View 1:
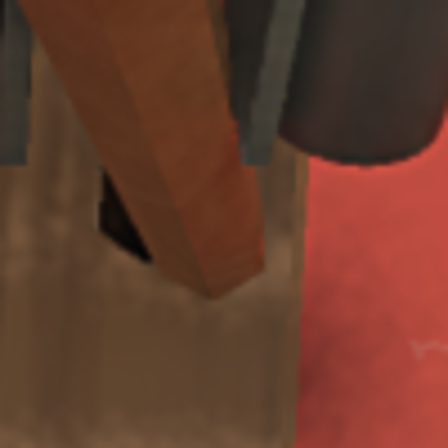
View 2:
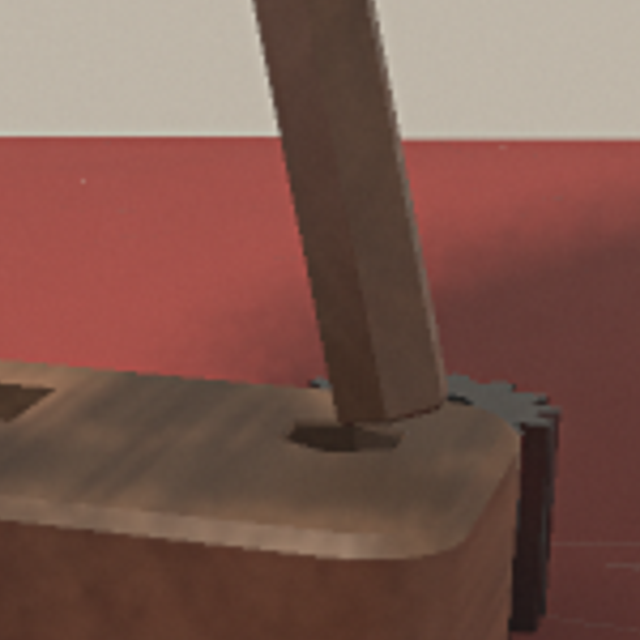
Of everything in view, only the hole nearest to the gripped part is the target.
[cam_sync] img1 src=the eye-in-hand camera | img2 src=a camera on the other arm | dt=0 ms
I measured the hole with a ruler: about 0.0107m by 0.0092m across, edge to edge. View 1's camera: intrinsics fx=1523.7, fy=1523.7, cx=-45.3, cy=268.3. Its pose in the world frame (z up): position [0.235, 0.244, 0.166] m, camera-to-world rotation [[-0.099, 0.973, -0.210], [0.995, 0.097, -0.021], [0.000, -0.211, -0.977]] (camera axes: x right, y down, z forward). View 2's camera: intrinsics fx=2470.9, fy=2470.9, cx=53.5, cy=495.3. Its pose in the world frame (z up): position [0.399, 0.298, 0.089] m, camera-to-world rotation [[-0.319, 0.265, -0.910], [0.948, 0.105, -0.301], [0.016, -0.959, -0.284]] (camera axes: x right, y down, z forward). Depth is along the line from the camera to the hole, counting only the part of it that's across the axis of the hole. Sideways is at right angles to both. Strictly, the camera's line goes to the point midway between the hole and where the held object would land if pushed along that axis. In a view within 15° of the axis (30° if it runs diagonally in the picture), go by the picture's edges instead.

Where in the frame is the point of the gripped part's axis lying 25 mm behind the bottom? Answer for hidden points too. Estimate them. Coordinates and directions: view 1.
[183, 162]
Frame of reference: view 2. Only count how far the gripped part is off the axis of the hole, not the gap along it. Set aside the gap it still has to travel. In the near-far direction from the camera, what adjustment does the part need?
Move it farther from the camera.
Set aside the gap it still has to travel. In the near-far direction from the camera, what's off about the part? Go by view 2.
It's too near the camera.
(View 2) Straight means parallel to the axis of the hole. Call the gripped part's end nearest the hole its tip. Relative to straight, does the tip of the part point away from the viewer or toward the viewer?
toward
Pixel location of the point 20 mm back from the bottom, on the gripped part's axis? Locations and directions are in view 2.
[347, 173]
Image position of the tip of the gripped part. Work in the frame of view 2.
[394, 411]
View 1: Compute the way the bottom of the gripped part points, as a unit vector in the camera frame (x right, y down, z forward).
[0.24, 0.22, 0.94]
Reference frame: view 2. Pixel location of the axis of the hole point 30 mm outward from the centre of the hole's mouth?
[359, 79]
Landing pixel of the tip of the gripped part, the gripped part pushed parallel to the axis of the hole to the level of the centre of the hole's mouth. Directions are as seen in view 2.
[392, 453]
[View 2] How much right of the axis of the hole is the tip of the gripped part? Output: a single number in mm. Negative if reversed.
4.3
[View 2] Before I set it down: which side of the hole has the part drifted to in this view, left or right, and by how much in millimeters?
Right, 4.3 millimeters
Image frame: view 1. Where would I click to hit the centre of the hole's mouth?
[151, 204]
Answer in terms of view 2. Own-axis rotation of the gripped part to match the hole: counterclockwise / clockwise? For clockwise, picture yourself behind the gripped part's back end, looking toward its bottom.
clockwise
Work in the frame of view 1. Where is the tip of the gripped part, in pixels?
[212, 245]
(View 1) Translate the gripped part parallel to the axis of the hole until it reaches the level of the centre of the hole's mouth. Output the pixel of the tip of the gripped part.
[206, 254]
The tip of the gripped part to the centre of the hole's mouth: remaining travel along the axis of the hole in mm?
3.5 mm
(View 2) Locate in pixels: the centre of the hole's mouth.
[341, 435]
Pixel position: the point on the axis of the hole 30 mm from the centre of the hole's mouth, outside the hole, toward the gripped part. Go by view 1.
[205, 96]
